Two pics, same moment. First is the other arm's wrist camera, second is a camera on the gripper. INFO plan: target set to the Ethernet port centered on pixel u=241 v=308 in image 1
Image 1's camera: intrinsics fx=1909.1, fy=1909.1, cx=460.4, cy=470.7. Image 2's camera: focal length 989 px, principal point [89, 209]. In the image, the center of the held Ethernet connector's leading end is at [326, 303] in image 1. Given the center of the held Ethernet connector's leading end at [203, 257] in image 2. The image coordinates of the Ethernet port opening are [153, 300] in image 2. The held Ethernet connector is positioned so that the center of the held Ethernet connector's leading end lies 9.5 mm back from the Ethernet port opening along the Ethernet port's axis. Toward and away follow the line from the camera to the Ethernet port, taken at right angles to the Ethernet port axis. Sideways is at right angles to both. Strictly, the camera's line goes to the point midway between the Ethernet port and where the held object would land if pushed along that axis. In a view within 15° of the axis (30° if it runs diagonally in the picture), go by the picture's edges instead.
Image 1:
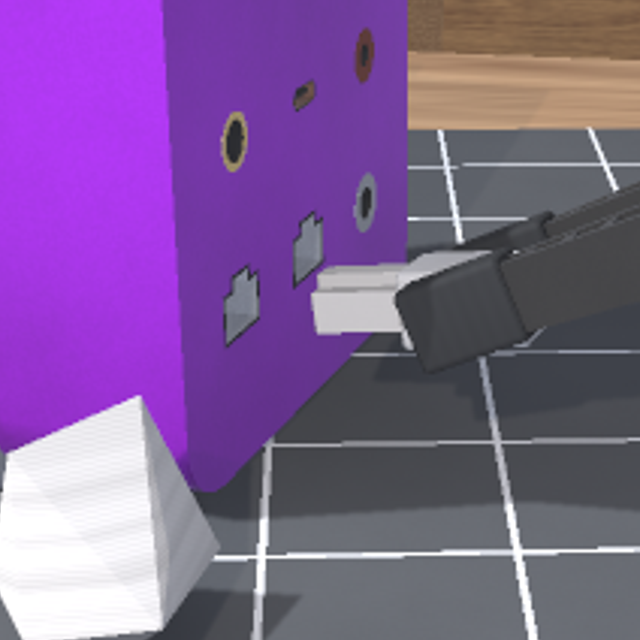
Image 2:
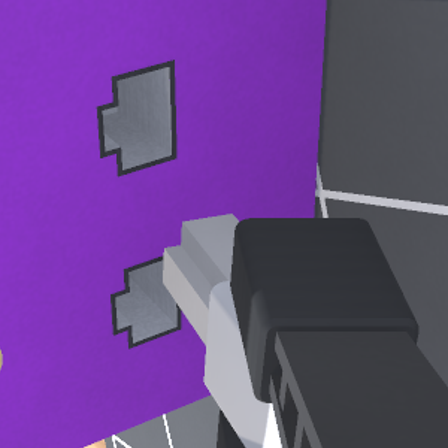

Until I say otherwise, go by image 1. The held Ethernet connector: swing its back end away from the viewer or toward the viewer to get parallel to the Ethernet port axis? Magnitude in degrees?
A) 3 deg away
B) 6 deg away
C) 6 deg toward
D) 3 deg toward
A

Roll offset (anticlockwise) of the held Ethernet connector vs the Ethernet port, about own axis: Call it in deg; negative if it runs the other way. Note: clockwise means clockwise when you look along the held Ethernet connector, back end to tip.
-4

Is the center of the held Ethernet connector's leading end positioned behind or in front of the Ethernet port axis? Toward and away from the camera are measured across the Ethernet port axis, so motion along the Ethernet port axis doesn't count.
behind

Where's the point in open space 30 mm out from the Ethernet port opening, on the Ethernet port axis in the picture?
[421, 333]

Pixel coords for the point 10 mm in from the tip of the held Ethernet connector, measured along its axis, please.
[383, 302]

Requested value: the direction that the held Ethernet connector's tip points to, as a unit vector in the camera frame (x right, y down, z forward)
[-0.95, 0.00, 0.33]

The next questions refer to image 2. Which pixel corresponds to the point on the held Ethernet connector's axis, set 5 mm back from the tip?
[220, 278]

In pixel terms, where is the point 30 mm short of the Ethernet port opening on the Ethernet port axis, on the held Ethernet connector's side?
[283, 435]

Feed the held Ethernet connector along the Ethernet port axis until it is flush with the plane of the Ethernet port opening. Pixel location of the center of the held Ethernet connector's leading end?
[165, 222]

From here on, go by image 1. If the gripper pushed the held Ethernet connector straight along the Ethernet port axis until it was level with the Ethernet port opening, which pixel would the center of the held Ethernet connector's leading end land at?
[272, 296]

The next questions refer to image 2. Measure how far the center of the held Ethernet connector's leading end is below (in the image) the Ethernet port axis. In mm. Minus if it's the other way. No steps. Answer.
-8.6

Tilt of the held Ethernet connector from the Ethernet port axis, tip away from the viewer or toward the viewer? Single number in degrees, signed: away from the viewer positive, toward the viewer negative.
6

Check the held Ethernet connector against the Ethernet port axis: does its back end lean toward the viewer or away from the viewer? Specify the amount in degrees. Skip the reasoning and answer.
6 deg toward
